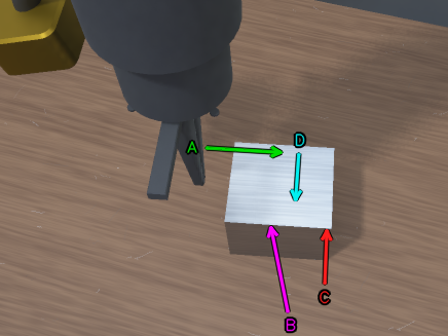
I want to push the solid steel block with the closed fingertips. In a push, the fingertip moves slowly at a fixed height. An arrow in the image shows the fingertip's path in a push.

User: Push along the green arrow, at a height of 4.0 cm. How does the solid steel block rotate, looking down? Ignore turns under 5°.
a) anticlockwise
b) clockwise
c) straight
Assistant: b

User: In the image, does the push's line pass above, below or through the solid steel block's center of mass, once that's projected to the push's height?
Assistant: Above it

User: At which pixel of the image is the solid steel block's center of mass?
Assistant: [281, 202]

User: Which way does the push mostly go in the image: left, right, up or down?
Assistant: right

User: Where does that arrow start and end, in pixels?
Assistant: From [206, 147] to [280, 152]
